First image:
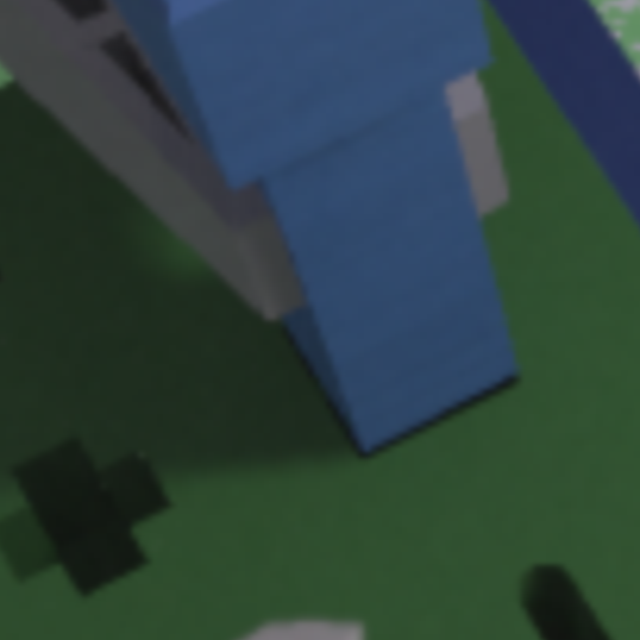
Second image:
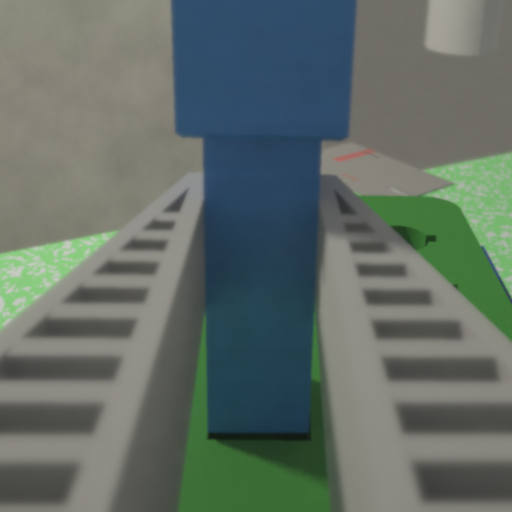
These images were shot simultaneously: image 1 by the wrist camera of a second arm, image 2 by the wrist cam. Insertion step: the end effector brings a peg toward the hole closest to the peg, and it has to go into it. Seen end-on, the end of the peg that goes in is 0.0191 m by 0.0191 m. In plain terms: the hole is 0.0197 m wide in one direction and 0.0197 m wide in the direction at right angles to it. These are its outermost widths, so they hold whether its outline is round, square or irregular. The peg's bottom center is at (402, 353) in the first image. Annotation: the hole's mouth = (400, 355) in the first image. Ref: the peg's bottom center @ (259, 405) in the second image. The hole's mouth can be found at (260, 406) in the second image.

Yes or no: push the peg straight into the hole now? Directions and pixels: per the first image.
Yes. It's lined up and straight, so slide it straight in.
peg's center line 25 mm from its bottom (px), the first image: (363, 231)
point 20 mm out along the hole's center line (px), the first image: (369, 258)
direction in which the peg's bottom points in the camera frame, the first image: [-0.02, 0.39, 0.92]
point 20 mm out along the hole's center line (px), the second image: (261, 321)
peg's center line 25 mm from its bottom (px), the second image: (260, 296)
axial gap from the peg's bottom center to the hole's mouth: 0.3 mm
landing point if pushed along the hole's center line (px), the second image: (259, 406)
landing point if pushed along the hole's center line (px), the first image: (403, 354)
